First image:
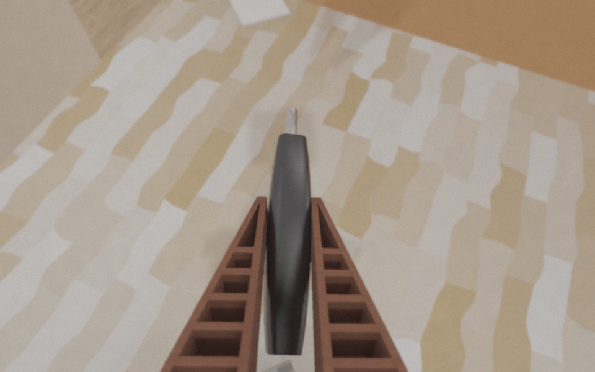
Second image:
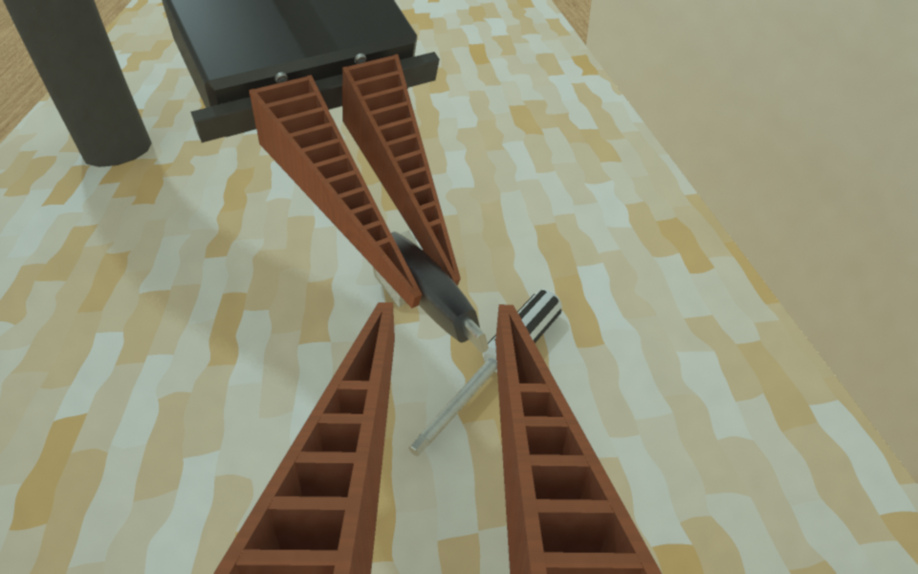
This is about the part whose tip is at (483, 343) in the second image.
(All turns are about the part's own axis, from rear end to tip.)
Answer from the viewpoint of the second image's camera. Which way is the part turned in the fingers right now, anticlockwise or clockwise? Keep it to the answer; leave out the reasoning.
anticlockwise
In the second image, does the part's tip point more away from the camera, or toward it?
toward
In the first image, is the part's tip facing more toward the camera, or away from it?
away
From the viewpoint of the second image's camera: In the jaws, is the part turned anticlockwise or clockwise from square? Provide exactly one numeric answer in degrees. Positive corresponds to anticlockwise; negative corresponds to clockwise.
7.3
